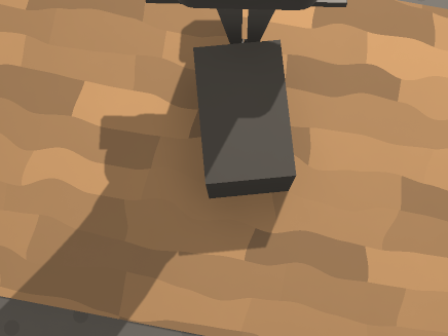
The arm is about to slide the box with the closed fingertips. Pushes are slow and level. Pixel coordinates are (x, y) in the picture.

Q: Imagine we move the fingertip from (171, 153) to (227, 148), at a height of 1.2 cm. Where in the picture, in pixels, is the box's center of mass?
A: (243, 122)

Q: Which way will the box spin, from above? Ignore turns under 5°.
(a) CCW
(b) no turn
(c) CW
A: a
